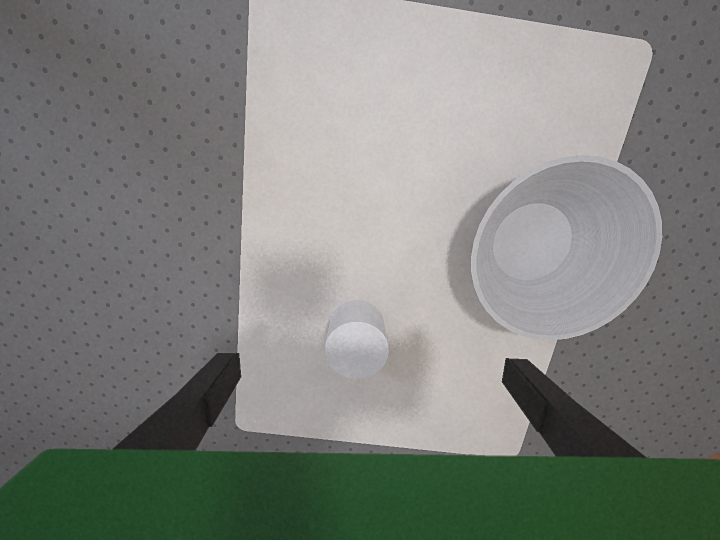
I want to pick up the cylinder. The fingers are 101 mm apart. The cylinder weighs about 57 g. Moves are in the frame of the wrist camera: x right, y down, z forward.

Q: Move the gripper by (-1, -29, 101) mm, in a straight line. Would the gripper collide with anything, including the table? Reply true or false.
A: false

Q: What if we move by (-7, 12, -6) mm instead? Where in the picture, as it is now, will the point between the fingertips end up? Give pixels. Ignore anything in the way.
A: (354, 404)

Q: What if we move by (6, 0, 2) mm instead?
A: (388, 365)

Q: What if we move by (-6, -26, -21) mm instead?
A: (355, 304)

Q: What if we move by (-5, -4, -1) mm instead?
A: (359, 358)
